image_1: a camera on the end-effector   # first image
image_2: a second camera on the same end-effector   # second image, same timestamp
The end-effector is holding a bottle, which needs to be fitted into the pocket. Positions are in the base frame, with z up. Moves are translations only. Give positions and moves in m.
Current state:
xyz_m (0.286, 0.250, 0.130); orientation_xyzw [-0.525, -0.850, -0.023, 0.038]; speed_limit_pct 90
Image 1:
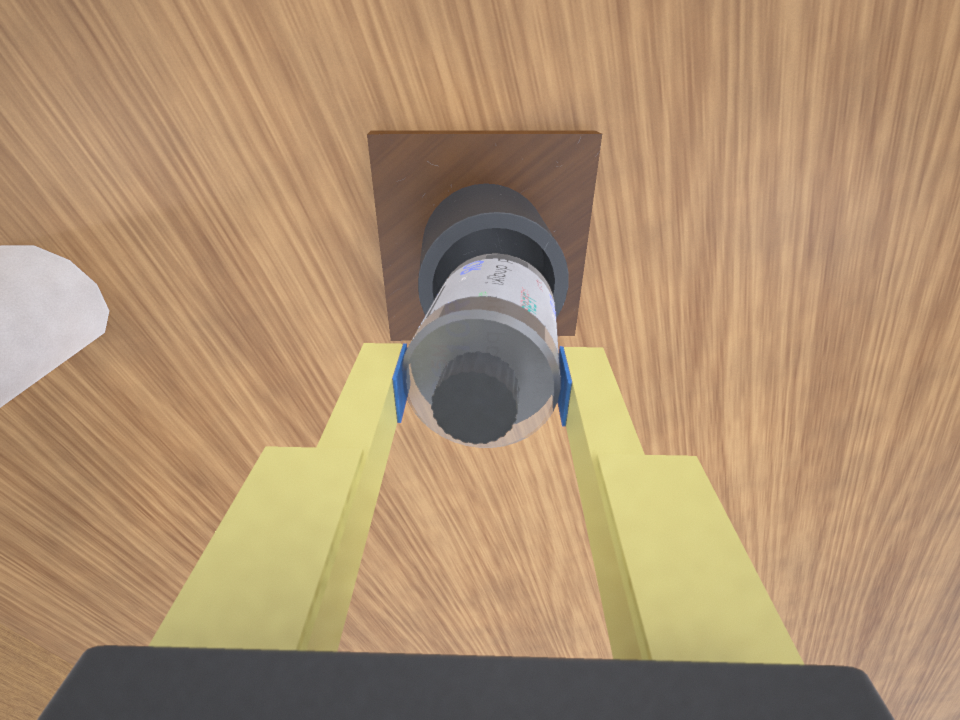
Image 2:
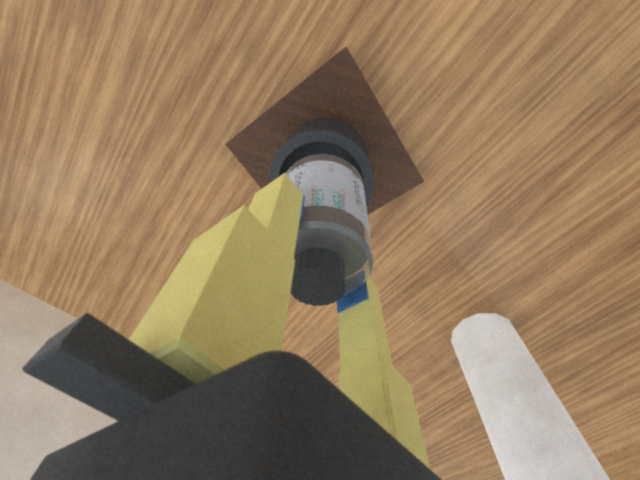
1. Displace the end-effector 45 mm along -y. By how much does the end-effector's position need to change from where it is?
(0.000, -0.045, 0.000)

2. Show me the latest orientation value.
[-0.525, -0.850, -0.023, 0.038]
